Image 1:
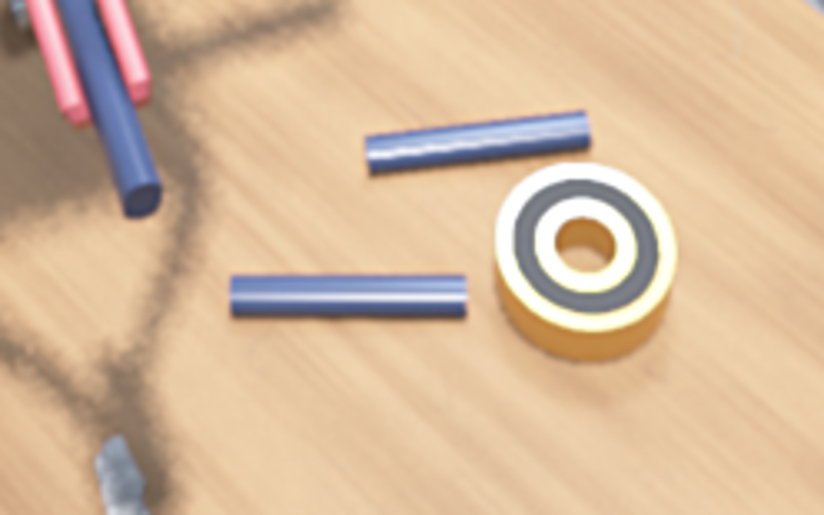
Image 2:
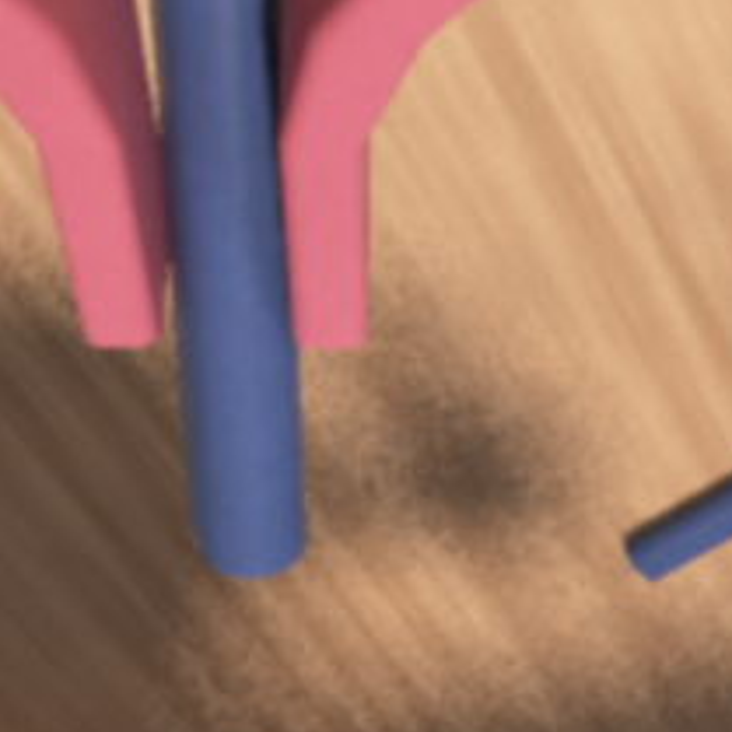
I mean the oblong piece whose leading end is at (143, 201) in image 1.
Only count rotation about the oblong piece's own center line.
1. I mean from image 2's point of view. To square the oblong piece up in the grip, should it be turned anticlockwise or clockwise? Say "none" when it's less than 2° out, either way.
Clockwise
